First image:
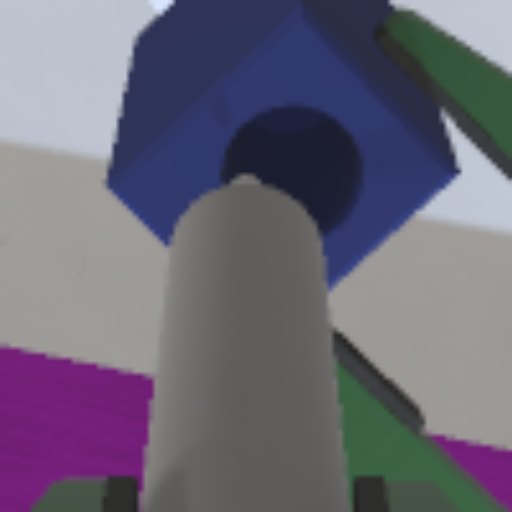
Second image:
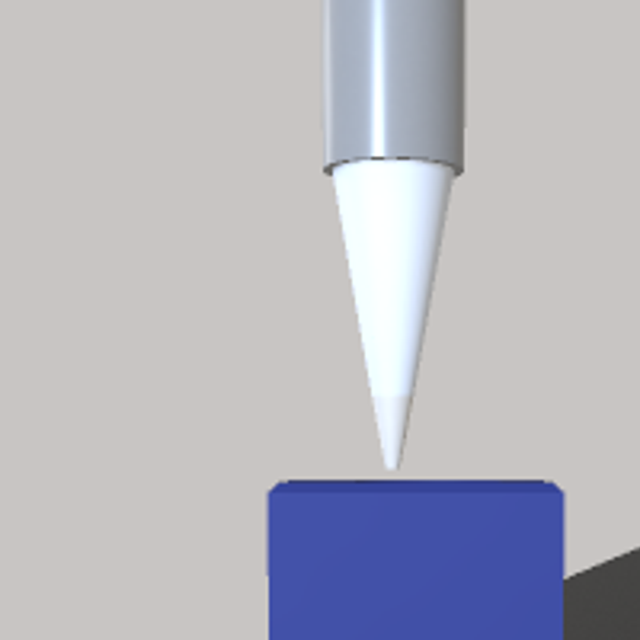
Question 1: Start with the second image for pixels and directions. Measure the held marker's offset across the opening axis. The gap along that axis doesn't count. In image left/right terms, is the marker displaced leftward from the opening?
Yes
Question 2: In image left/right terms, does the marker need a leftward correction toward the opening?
No
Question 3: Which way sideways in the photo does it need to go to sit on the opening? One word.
right
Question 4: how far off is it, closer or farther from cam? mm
farther, 2.9 mm
